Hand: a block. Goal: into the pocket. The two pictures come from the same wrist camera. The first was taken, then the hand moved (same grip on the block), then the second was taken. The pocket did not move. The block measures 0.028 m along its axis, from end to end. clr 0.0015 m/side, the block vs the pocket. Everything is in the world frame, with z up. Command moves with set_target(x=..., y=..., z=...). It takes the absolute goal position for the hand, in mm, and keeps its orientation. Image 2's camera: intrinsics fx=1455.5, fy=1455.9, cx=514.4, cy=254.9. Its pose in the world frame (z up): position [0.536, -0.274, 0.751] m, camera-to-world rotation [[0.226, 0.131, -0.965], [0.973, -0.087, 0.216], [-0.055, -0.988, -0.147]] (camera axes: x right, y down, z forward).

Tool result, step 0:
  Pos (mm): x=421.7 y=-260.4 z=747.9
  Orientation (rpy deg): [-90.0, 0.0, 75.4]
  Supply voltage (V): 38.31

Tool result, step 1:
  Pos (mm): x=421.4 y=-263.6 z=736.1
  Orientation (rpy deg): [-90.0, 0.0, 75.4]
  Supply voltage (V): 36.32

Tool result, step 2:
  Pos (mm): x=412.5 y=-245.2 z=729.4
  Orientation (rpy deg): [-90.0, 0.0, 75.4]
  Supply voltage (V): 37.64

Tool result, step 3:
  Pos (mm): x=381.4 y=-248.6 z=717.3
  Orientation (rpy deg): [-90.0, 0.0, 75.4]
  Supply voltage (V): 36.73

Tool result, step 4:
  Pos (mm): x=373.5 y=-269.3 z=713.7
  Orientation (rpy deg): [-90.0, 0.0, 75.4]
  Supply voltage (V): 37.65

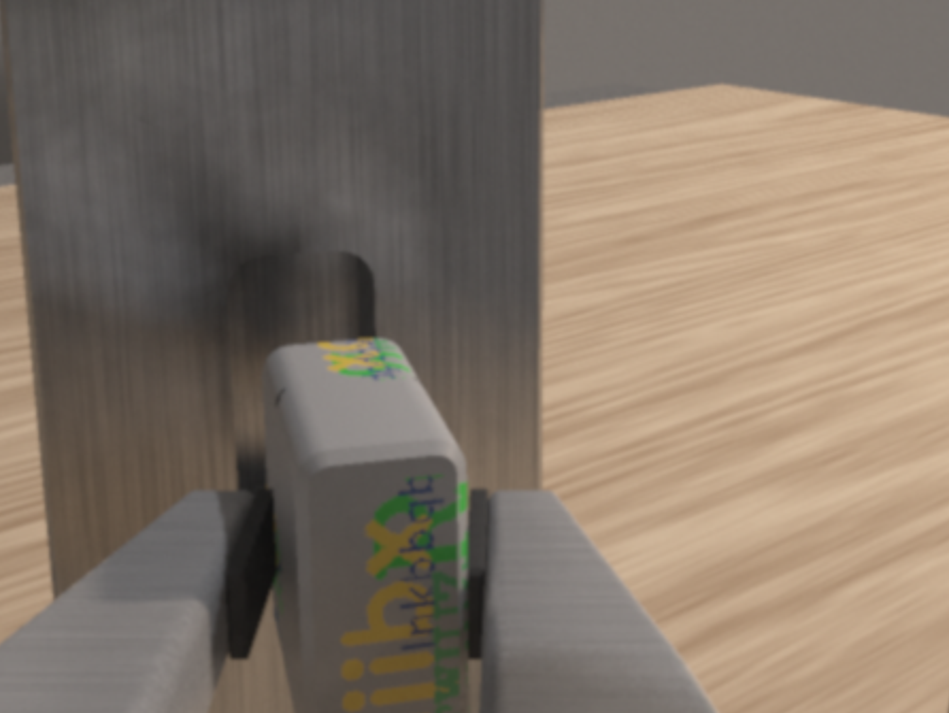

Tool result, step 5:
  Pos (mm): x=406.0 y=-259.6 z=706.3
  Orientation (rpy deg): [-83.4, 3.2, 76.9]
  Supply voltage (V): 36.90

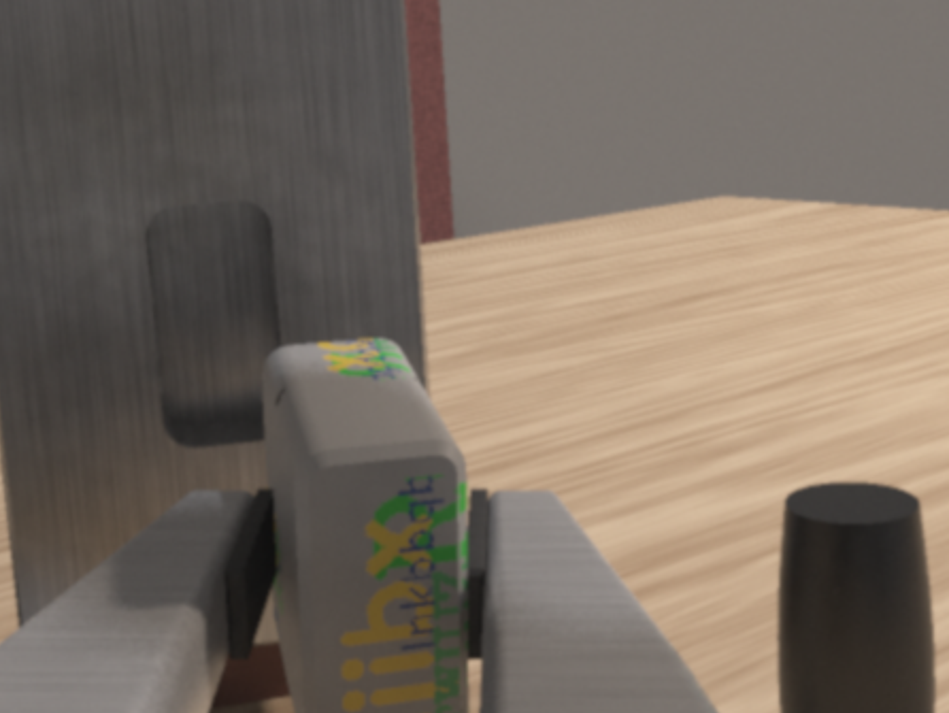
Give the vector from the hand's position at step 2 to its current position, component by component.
x=-6.5 y=-14.4 z=-23.1

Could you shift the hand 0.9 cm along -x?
set_target(x=397.0, y=-259.6, z=706.3)
